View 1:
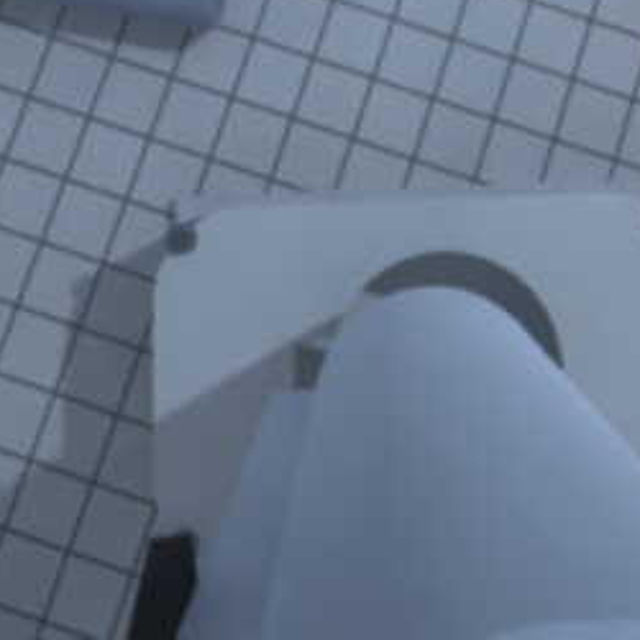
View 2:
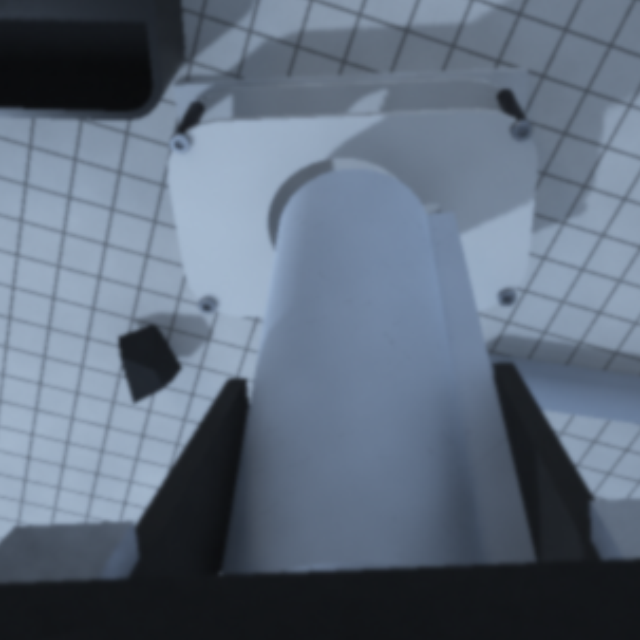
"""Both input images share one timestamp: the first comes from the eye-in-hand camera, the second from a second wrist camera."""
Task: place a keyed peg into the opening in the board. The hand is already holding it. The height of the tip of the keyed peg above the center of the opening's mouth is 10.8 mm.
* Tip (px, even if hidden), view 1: (433, 407)
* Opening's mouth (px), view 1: (446, 370)
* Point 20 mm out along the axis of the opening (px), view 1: (457, 399)
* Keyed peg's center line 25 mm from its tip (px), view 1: (445, 453)
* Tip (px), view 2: (354, 234)
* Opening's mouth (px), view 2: (342, 226)
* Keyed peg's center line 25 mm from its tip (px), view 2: (354, 285)
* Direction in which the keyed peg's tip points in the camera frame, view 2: [0.03, -0.53, 0.85]
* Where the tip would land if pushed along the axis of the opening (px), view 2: (354, 215)
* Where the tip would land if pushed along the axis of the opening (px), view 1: (429, 391)

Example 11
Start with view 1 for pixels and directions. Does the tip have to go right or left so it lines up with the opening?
Right

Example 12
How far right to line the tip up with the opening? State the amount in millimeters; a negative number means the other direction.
3.4

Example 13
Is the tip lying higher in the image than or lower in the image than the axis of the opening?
Lower

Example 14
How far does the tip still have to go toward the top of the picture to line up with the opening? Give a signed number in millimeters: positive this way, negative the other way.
3.7

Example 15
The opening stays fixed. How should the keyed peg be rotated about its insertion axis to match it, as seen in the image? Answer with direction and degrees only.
clockwise 3 degrees
